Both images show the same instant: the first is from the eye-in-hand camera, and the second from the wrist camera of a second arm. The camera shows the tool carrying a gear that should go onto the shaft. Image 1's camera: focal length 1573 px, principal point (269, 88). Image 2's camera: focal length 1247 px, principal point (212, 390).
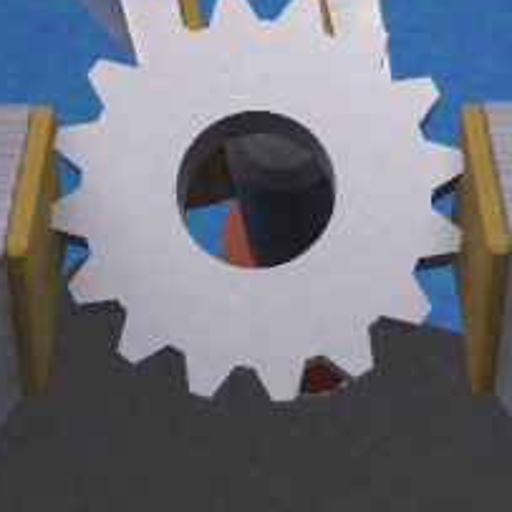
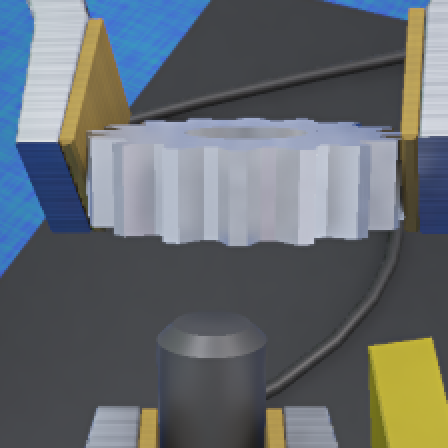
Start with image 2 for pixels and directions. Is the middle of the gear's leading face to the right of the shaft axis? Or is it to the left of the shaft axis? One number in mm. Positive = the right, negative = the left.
4
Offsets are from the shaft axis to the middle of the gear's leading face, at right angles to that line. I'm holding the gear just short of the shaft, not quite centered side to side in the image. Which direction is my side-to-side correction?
Leftward.
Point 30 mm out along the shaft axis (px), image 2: (212, 70)
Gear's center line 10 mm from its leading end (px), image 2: (245, 136)
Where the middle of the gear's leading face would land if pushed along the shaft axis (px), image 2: (244, 294)
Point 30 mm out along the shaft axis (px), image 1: (270, 29)
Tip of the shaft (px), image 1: (282, 128)
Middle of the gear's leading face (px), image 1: (259, 207)
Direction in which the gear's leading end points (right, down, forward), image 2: [0.00, 0.95, 0.30]
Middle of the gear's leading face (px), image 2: (245, 216)
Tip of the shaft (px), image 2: (212, 323)
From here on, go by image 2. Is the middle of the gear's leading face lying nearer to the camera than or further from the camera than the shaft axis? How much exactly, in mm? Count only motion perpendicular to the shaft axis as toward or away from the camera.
Further, 11 mm
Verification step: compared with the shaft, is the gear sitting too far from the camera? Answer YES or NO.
YES
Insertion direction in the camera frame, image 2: [0.00, 0.92, 0.38]
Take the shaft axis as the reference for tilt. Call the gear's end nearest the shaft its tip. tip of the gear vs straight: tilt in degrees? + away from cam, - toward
-5.2°
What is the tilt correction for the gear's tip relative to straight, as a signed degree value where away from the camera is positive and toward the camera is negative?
+5.2°
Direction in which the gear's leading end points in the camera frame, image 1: [0.03, 0.24, 0.97]
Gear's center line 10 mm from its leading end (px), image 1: (256, 189)
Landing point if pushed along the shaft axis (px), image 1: (264, 231)
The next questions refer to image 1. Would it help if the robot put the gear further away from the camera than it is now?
Yes
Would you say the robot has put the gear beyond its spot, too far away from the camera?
No
